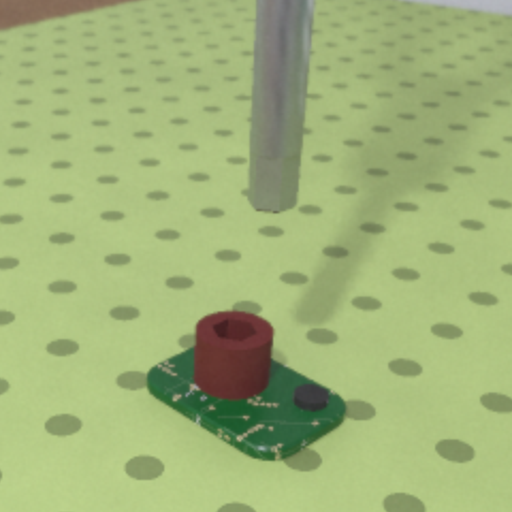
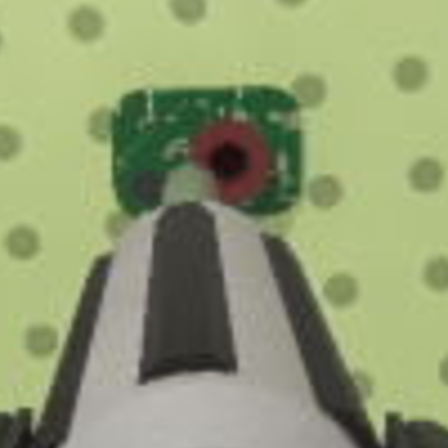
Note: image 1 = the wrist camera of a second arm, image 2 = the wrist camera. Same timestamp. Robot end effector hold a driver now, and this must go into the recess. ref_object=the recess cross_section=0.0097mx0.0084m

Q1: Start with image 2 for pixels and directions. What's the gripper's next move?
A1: Turn the driver 2° counterclockwise, as seen from its back end. Move the driver 7 mm right. Then slide it straight in.
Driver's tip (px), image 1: x=271, y=205
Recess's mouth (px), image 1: x=234, y=329
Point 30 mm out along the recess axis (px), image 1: x=244, y=187
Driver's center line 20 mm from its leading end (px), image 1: x=279, y=88
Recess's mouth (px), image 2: x=228, y=163
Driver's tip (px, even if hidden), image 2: x=189, y=185
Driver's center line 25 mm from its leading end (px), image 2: x=191, y=210
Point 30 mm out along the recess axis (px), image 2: x=230, y=187
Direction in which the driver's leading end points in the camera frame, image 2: [-0.04, -0.12, 0.99]
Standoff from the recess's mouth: 29 mm
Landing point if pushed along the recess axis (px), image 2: x=192, y=163
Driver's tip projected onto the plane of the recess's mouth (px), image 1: x=259, y=343
